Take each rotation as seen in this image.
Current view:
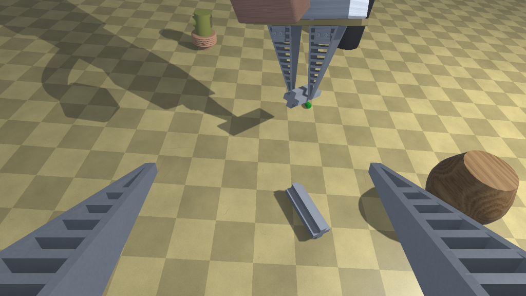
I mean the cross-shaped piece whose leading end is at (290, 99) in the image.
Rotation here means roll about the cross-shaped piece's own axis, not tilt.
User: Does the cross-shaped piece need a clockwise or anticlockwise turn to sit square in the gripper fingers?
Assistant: anticlockwise
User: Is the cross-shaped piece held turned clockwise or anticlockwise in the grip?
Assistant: clockwise
